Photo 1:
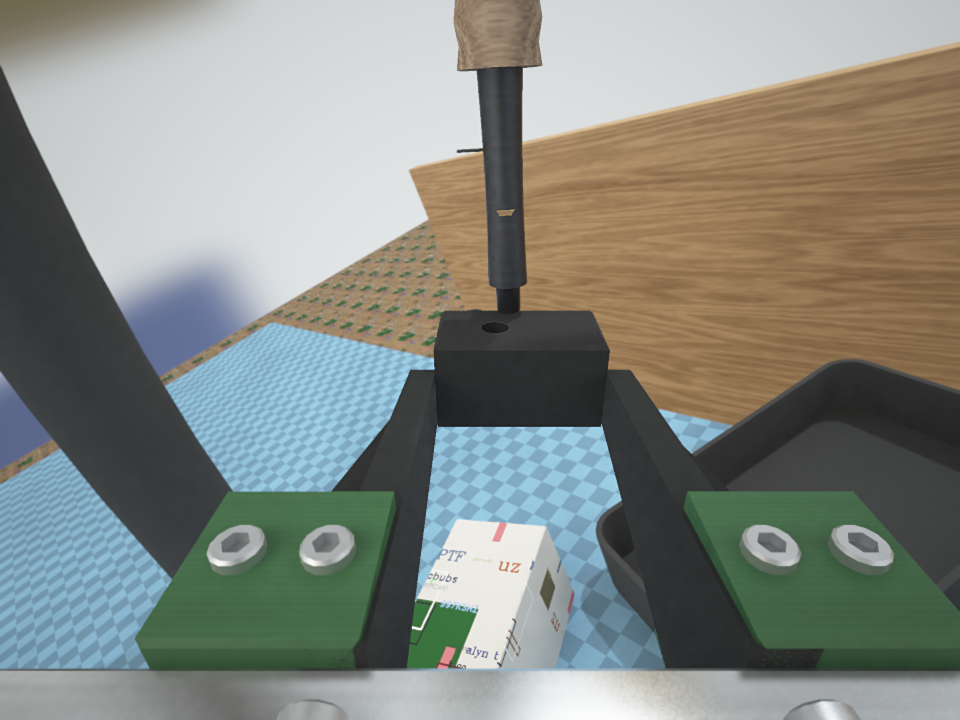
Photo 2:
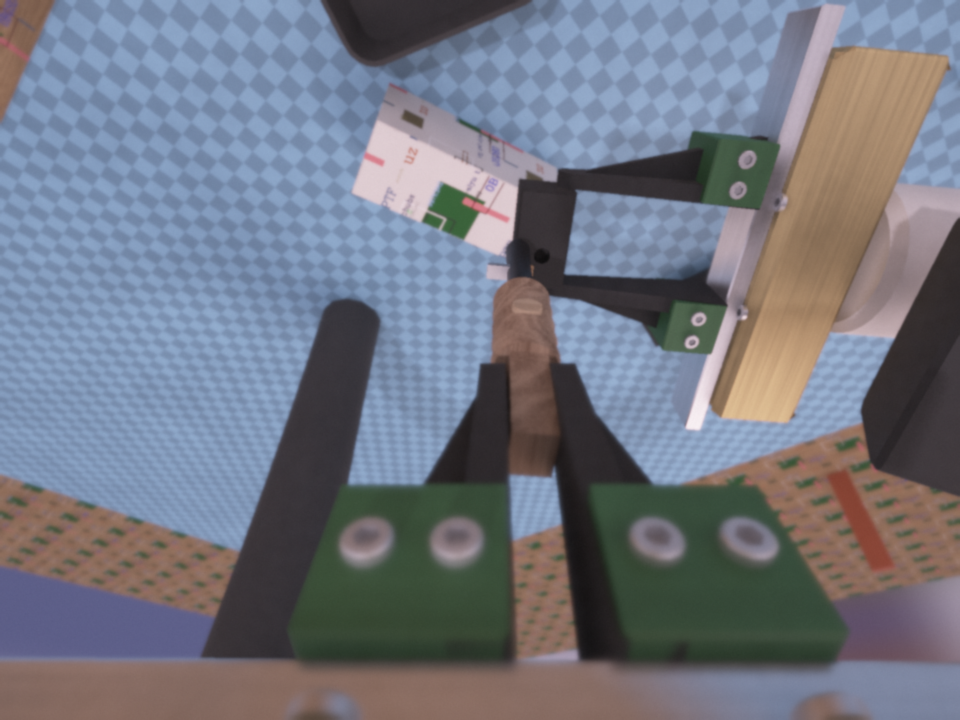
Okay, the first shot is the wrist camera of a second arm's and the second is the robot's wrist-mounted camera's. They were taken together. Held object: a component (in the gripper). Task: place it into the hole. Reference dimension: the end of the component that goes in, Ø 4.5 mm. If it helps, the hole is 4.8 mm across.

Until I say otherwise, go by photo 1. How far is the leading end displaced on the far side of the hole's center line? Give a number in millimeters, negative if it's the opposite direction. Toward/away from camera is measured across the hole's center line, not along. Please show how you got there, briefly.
Photo 1: leading end at (508, 309), hole at (495, 327)
Photo 2: leading end at (517, 245), hole at (541, 256)
Let g be the gap along the axis, d the offset away from photo 1's camera, and s the offset to the right in photo 1
s ≈ 2.5 mm
In photo 1 it looks 3.4 mm out along the axis: 0.91 g + 0.41 d - 0.01 s = 3.4
In photo 2 it looks -6.2 mm across the axis (right is positive): -0.92 d + 0.38 s = -6.2
Solving: g = 0.3 mm, d = 7.8 mm
Answer: 7.8

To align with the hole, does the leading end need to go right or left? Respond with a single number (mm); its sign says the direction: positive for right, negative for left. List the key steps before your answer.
Leading end at (508, 309), hole at (495, 327)
Gap along the axis ≈ 0.3 mm
Pushed straight in, it lands at (508, 310)
Its miss has a component of 13.6 px right
Scale that way ≈ 5.45 px/mm
Offset = 13.6 / 5.45 = 2.5 mm
Answer: -2.5

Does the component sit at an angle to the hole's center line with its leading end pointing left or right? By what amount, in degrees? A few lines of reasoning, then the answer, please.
Leading end at (508, 309)
30 mm back along its center line: (502, 138)
If it were straight, that would be at (511, 138)
The difference has a component of 9.7 px left
At about 6.13 px/mm, that's 9.7 / 6.13 = 1.6 mm
Its back end leans asin(1.6 / 30) = 3° that way, so its leading end points right
Answer: Right, 3 degrees

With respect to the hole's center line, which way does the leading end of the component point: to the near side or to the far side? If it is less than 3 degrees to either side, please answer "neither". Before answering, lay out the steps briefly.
Leading end at (508, 309)
30 mm back along its center line: (502, 138)
If it were straight, that would be at (511, 138)
The difference has a component of 0.1 px to the far side
At about 0.54 px/mm, that's 0.1 / 0.54 = 0.2 mm
Its back end leans asin(0.2 / 30) = 0° that way
Answer: neither
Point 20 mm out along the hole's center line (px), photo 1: (495, 212)
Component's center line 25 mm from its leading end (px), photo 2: (519, 278)
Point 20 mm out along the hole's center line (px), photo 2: (547, 279)
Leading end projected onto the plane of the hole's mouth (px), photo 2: (517, 245)
